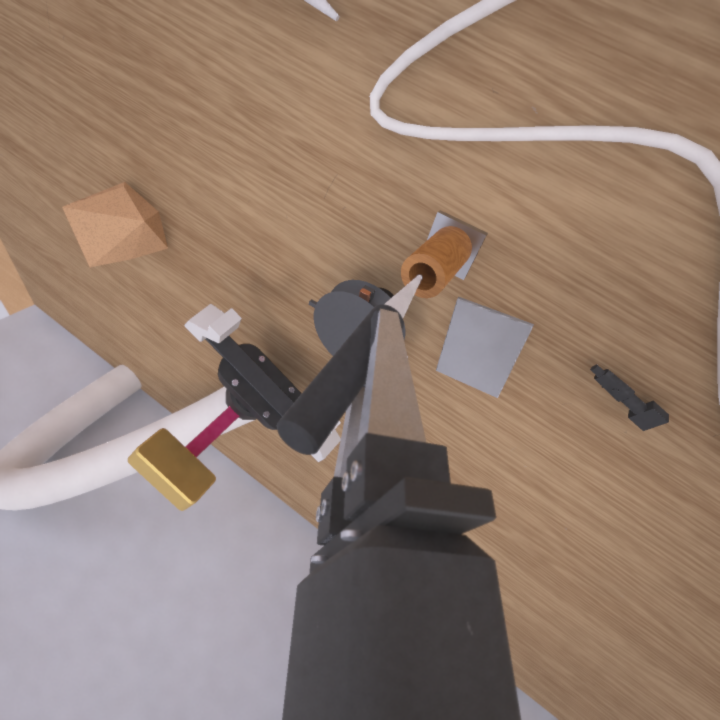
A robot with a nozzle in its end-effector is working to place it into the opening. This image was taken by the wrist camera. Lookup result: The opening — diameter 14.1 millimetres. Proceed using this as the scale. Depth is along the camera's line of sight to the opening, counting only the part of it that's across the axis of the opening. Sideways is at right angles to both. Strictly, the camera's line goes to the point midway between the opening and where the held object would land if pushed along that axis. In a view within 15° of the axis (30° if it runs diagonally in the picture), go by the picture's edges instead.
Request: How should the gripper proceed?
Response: Swing the nozzle's rear end 4 degrees left, pivoting on its tip. Then slide it straight in.
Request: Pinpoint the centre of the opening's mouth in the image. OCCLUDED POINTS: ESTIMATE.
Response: [422, 276]
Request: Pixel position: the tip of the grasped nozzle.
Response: [419, 277]
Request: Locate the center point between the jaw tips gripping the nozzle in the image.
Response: [375, 333]
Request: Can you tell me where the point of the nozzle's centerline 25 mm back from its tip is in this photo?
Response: [398, 305]
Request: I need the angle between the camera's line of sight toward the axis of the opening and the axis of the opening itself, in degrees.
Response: 34
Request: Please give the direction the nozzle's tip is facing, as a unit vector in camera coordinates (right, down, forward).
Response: [0.47, -0.62, 0.63]
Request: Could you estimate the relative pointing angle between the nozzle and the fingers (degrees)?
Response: 27
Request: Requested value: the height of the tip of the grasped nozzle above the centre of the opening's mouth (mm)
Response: 2.3
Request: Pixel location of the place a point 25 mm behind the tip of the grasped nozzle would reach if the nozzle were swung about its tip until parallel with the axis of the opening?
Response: [395, 301]
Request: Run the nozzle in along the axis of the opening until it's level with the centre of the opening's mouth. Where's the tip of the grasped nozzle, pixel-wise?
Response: [421, 275]
